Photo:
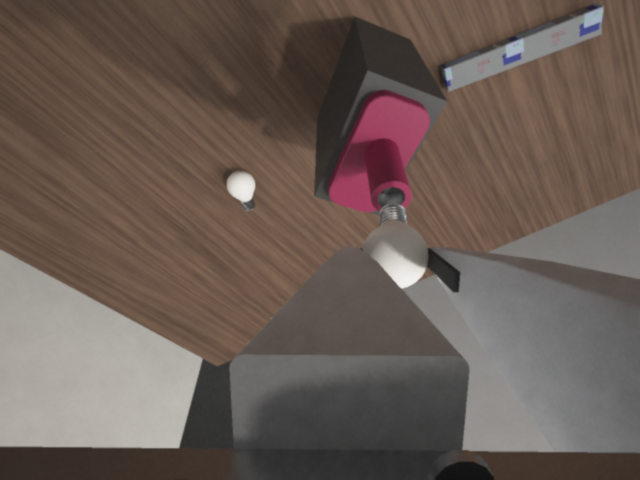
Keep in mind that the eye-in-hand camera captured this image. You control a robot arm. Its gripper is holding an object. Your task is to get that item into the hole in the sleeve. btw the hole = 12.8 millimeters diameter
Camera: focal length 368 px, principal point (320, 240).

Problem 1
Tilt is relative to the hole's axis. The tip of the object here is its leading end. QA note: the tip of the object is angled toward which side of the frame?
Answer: Right

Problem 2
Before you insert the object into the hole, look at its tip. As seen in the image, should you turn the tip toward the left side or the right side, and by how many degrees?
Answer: The left side, 6 degrees

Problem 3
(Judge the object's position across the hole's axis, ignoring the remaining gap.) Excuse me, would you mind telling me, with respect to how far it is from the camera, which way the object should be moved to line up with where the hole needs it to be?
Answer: Nearer the camera

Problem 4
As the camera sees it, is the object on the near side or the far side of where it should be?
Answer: the far side

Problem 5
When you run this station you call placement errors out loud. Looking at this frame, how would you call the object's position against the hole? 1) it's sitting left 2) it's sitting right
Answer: 1
